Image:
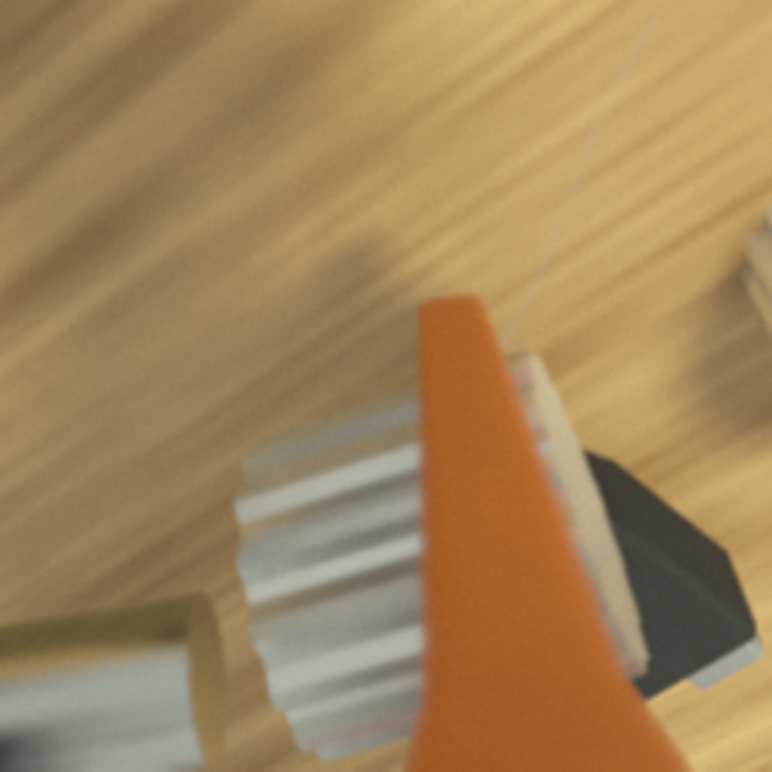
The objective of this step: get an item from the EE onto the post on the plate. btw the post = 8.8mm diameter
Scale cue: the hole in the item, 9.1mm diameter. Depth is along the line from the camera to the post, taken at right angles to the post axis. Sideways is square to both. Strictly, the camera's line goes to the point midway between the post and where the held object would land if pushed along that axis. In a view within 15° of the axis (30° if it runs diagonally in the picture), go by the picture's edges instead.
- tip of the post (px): (207, 675)
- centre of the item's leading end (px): (293, 586)
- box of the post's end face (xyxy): [187, 592, 226, 767]
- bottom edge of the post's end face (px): (214, 767)
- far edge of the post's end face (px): (225, 671)
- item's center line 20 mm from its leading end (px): (581, 498)
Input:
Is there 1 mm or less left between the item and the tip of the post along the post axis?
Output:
no
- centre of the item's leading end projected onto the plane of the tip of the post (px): (212, 599)
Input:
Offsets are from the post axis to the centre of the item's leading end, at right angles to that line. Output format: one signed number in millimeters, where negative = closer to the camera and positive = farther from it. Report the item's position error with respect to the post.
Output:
2
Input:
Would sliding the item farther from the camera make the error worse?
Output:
Yes
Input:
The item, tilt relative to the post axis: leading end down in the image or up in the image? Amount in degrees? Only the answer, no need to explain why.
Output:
down, 6°
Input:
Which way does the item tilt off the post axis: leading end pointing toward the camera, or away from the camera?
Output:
away
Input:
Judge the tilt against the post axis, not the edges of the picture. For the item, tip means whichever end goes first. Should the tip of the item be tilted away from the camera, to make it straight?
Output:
No
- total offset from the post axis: 5 mm
